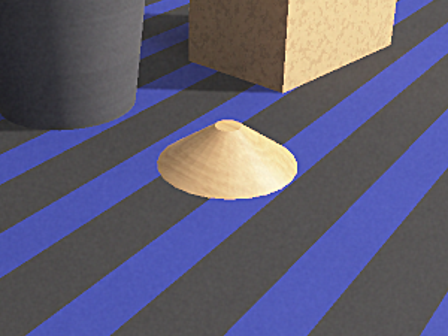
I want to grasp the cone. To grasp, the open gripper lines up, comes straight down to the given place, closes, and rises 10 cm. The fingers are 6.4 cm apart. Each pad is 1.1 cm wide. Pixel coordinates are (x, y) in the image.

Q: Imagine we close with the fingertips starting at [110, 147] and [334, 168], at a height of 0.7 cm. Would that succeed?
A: No
